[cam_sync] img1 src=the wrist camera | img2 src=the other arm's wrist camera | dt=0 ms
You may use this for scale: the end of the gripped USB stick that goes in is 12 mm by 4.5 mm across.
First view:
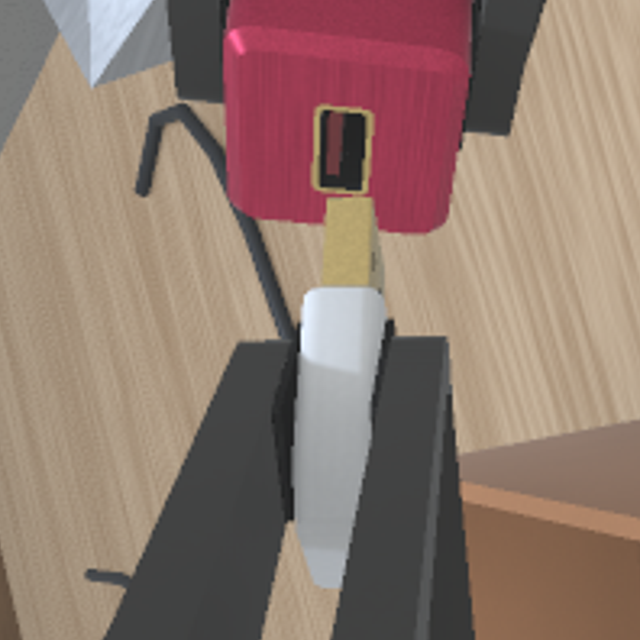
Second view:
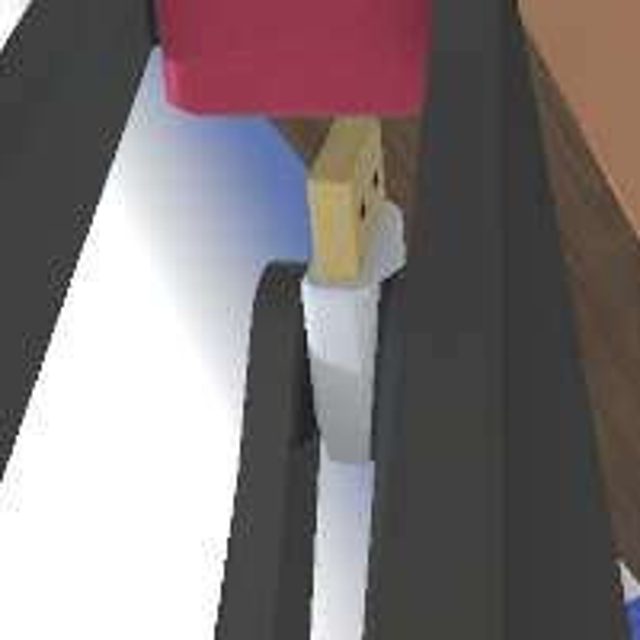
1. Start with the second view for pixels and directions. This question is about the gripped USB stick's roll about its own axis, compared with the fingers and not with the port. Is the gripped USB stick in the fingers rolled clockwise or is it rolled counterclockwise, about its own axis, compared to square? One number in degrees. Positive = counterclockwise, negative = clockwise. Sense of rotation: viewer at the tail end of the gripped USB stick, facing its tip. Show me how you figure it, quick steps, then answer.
Across its tip, its midline runs from (322, 146) to (365, 149)
Square in the fingers, that would run from (322, 146) to (365, 149)
So it's rolled about 0°
Answer: 0

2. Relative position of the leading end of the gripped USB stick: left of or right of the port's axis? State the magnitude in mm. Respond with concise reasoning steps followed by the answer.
Tip at (343, 147), port at (316, 42)
Gap along the axis ≈ 11.7 mm
Pushed straight in, it lands at (338, 48)
Its miss has a component of 21.4 px right
Scale that way ≈ 10.28 px/mm
Offset = 21.4 / 10.28 = 2.1 mm
Answer: right, 2.1 mm

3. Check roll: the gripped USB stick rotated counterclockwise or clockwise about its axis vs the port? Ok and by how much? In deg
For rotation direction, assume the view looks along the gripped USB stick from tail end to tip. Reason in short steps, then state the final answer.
Across its tip, its midline runs from (322, 146) to (365, 149)
Matched to the port, that would run from (321, 148) to (366, 147)
So it's rolled about 10° counterclockwise
Answer: counterclockwise, 10 degrees
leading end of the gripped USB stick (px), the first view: (356, 234)
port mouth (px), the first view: (342, 151)
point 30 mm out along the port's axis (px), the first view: (319, 390)
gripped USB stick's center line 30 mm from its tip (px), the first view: (344, 493)
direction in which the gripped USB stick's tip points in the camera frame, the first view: [-0.04, -0.86, 0.50]
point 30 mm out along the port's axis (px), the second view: (332, 284)
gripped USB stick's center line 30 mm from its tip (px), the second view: (365, 374)
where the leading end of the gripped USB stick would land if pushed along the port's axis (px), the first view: (364, 146)

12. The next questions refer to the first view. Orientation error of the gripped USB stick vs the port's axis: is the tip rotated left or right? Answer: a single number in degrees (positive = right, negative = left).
-2

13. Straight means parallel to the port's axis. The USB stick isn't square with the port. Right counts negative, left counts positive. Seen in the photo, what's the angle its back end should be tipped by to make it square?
2°
